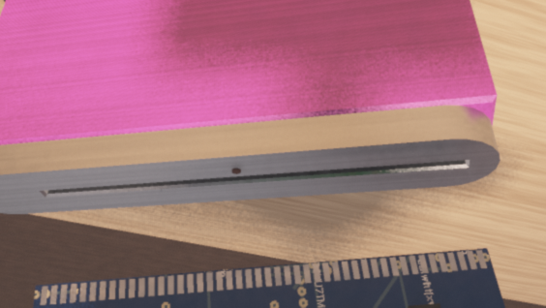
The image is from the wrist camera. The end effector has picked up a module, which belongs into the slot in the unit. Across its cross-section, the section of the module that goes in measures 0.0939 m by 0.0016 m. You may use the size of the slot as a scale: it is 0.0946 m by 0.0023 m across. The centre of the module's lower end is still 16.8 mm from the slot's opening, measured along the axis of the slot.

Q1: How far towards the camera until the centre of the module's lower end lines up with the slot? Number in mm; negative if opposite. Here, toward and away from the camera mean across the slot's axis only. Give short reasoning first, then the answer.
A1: Leading end at (262, 267), slot at (240, 179)
Gap along the axis ≈ 16.8 mm
Pushed straight in, it lands at (262, 191)
Its miss has a component of 11.3 px farther from the camera
Scale that way ≈ 2.05 px/mm
Offset = 11.3 / 2.05 = 5.5 mm
So: 5.5

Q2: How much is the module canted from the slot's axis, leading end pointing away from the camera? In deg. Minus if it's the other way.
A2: -5

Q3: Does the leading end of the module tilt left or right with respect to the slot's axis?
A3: Left

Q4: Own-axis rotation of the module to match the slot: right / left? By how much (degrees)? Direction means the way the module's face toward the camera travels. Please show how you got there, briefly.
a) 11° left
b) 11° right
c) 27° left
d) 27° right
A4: Across its leading end, its midline runs from (48, 285) to (474, 249)
Matched to the slot, that would run from (62, 294) to (482, 237)
So it's rolled about 11° right
So: a

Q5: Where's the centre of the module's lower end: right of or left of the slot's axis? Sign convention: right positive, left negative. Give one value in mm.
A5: 4.9

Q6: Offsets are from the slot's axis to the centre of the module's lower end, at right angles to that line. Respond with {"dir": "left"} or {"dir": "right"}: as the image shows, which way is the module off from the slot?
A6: {"dir": "right"}

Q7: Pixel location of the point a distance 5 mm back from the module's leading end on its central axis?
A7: (264, 292)

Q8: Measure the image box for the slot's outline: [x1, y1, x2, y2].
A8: [48, 161, 458, 195]

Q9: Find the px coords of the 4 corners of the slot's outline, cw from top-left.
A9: (48, 191), (458, 161), (457, 167), (53, 195)

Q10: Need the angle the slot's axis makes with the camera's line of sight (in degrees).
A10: 63°

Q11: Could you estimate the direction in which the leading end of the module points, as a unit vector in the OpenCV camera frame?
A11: [-0.07, -0.81, 0.59]

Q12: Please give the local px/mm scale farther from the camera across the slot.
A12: 2.1

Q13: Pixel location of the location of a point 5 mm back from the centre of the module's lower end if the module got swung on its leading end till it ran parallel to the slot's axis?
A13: (261, 292)
